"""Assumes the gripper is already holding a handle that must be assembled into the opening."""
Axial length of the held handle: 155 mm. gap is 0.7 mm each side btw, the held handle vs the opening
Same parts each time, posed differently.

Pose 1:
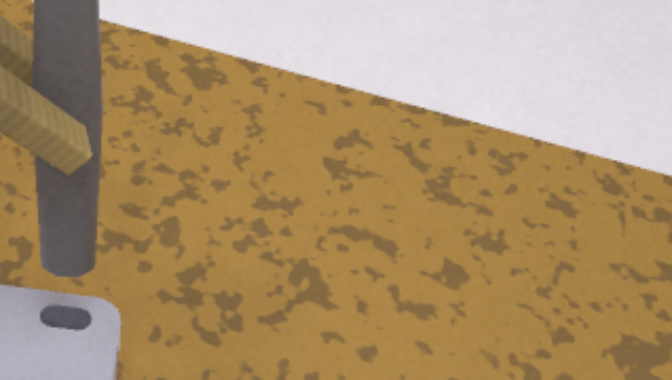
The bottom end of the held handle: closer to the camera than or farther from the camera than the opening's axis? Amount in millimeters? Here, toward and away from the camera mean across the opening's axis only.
Closer, 4.0 mm
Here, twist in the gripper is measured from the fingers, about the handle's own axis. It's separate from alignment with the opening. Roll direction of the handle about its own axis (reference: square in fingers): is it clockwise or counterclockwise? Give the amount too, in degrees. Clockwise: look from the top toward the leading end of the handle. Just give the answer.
Clockwise, 12°
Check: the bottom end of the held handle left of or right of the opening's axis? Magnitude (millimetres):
Right, 1.1 mm
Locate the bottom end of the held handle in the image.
[68, 270]
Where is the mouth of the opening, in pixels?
[65, 317]

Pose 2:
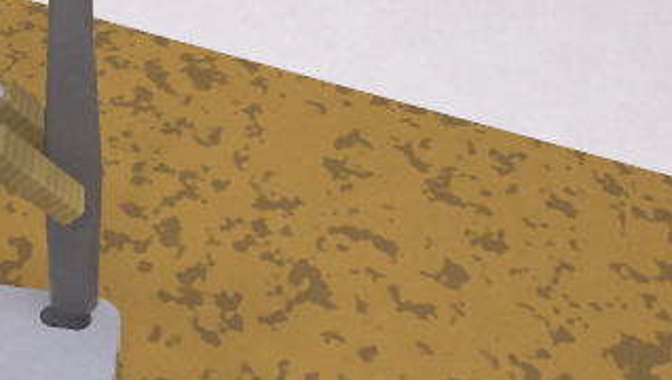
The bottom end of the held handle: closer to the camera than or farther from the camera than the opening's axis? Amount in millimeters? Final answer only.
Farther, 2.2 mm
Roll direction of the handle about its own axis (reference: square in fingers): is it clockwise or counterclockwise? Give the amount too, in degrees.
Clockwise, 8°
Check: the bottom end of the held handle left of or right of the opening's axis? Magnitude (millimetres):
Right, 2.6 mm
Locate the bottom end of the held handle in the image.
[74, 308]
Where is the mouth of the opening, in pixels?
[65, 317]

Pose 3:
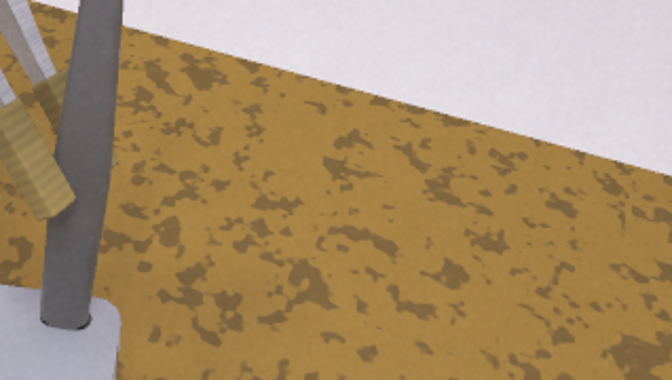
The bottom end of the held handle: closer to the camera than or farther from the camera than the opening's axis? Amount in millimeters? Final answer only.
Closer, 3.3 mm
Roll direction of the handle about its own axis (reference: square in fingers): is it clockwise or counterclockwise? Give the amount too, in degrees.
Counterclockwise, 28°
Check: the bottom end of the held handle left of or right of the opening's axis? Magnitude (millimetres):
Left, 1.0 mm
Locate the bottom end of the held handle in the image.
[62, 323]
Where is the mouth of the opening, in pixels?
[65, 317]

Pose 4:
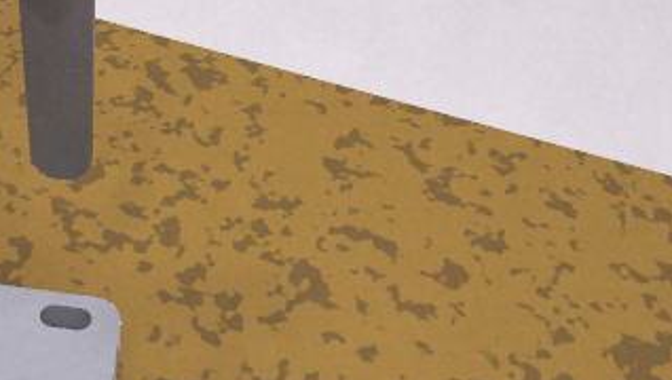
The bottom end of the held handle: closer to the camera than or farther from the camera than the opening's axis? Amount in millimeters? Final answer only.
0.0 mm
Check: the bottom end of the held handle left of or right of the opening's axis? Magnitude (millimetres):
0.0 mm
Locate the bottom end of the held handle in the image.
[61, 173]
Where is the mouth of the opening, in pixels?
[65, 317]

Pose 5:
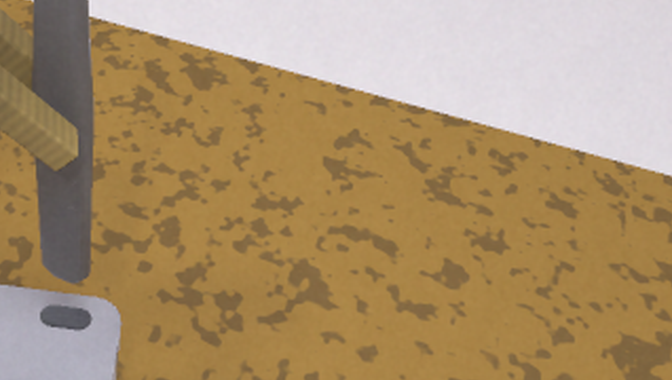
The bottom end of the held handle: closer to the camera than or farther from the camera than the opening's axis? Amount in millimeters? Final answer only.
Closer, 0.1 mm
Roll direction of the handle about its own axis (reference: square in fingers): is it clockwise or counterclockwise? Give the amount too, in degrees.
Clockwise, 30°
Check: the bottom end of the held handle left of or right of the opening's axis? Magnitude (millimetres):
Right, 0.4 mm
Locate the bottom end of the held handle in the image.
[66, 274]
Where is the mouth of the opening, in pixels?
[65, 317]

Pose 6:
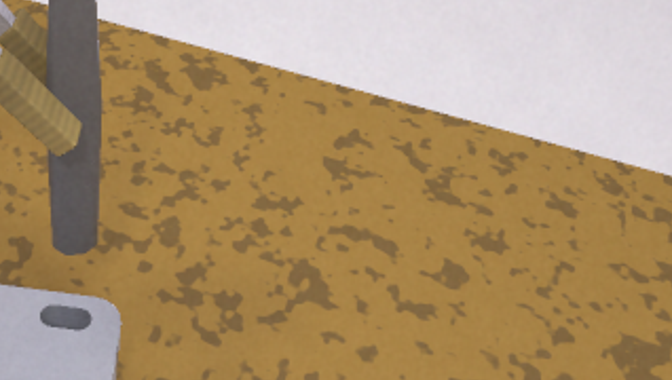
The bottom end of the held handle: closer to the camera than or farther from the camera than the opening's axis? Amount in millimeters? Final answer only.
Farther, 21.6 mm
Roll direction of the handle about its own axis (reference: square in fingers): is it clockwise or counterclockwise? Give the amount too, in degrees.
Counterclockwise, 18°
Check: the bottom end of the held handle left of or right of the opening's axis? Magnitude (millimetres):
Right, 3.3 mm
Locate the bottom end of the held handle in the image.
[75, 249]
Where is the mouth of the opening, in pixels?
[65, 317]

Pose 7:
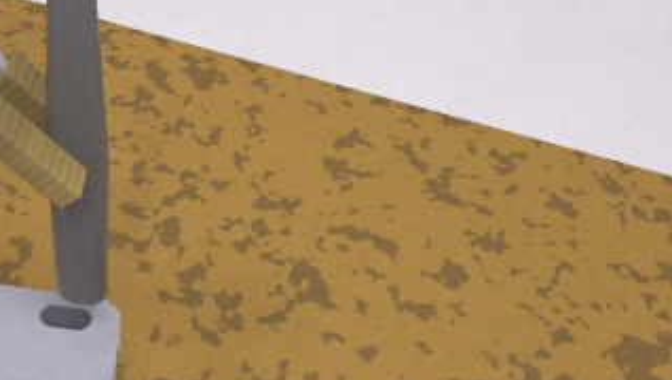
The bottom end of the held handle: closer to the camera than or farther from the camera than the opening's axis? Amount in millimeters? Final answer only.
Closer, 1.0 mm
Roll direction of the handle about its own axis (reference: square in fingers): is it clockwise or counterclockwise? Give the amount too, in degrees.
Counterclockwise, 1°
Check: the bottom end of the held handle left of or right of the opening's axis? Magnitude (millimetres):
Right, 5.2 mm
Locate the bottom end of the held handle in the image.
[82, 299]
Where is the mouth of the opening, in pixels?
[65, 317]

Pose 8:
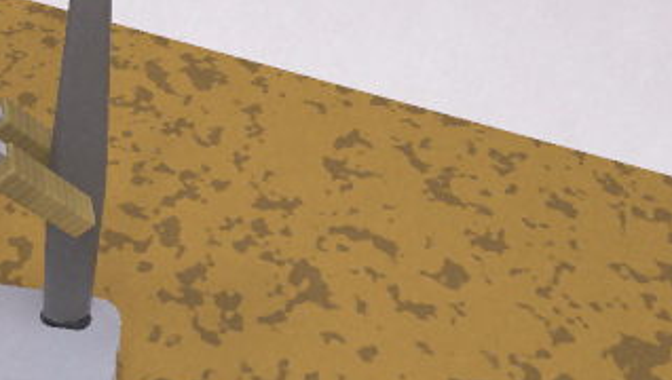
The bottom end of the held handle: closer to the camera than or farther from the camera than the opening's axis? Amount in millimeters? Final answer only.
0.0 mm
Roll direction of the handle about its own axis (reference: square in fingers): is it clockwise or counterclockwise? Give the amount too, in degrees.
0°
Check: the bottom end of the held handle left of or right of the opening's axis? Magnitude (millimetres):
Right, 0.2 mm
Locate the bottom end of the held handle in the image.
[66, 316]
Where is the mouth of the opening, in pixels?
[65, 317]
